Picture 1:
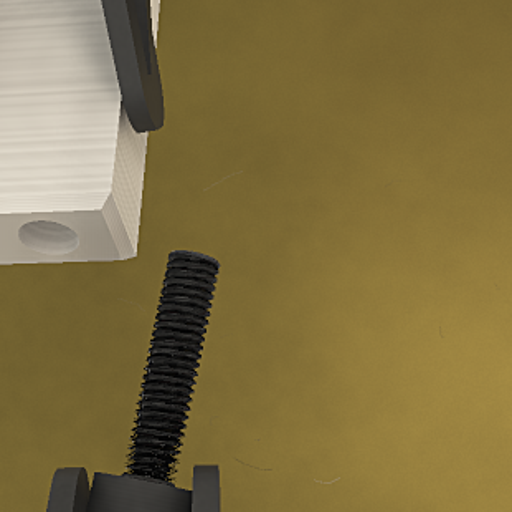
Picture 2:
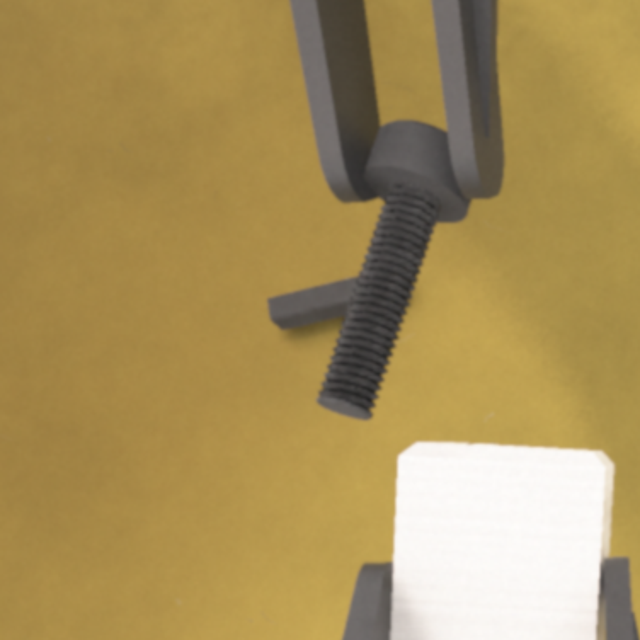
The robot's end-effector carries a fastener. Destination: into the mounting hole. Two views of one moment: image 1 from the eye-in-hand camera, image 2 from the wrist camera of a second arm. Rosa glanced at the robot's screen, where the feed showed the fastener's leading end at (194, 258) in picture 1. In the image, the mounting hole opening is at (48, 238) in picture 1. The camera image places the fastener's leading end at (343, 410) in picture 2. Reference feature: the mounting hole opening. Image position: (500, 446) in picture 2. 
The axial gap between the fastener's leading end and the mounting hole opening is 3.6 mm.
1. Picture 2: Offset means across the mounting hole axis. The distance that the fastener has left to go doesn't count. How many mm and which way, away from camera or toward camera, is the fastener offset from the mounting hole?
7 mm away from the camera.
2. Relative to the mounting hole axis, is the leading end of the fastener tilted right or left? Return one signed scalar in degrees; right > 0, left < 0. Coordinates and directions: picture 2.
-14
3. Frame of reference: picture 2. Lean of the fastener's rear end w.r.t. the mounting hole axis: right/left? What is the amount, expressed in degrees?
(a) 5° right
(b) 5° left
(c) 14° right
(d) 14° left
c
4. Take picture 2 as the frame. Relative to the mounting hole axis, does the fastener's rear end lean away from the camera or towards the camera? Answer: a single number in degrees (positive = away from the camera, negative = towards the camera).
11
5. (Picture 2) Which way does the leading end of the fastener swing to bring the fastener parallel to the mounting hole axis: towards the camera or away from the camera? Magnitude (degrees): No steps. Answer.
11° away
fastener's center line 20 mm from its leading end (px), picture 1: (166, 392)
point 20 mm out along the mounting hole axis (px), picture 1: (31, 358)
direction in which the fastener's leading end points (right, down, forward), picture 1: [0.19, -0.97, 0.15]
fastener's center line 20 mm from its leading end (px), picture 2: (388, 278)
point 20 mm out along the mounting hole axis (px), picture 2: (508, 297)
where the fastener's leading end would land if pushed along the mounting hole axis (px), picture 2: (342, 437)
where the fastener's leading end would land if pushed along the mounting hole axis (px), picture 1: (196, 237)
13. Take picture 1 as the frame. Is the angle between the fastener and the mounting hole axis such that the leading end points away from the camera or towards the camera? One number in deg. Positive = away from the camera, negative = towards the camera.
-17
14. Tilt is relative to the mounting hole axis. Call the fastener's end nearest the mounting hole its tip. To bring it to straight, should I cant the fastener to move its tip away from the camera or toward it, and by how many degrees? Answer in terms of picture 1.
Tip away from the camera, 17°
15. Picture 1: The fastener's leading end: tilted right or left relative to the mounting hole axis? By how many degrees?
7° right
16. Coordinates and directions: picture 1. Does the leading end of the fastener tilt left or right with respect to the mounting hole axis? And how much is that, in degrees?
7° right
